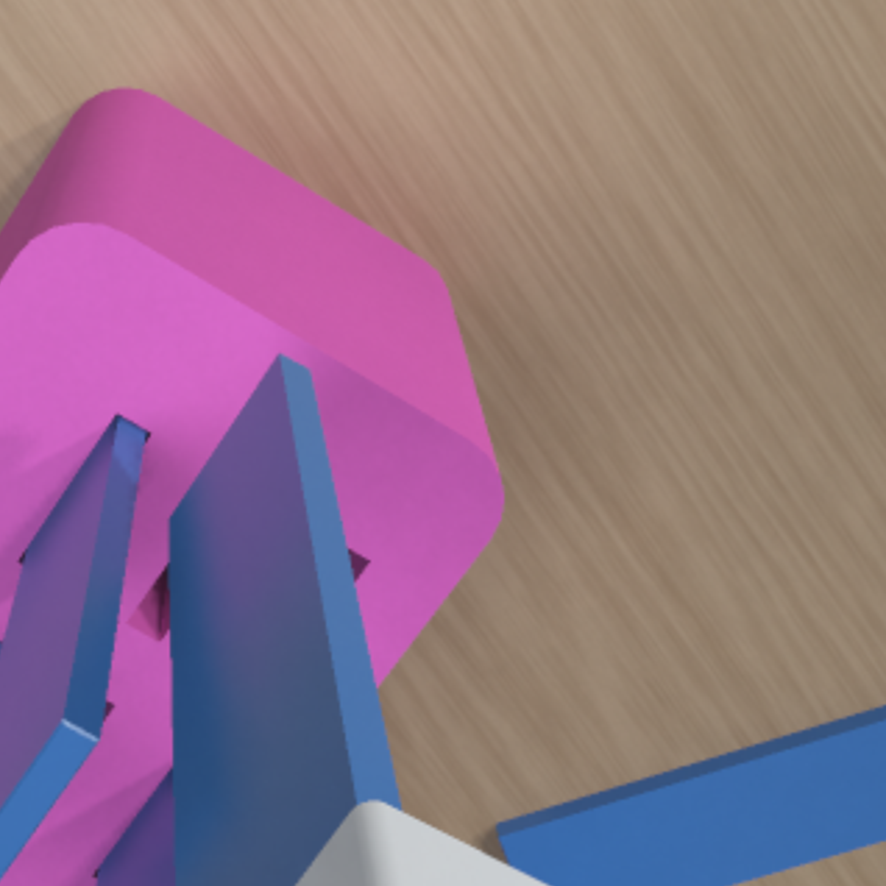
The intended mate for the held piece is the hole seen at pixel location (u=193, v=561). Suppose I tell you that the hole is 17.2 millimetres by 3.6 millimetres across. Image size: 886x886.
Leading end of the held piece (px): (237, 444)
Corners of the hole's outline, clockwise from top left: (227, 477), (262, 497), (159, 642), (125, 623)
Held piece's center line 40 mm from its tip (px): (270, 755)
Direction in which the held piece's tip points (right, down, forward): [-0.02, -0.34, 0.94]
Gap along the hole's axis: 1.68 cm
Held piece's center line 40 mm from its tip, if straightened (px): (228, 742)
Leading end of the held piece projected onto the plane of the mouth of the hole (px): (240, 362)
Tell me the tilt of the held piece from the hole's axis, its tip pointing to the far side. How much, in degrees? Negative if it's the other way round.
-1
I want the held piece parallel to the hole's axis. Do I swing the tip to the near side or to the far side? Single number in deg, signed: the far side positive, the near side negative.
1
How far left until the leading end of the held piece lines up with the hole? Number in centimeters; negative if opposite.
0.31
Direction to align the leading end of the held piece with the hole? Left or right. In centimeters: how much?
Left, 0.31 cm
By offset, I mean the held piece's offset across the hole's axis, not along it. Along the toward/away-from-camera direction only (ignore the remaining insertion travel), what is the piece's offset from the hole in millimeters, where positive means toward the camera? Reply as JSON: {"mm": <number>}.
{"mm": 19.2}
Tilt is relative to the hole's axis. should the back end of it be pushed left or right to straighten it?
left
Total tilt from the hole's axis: 4°
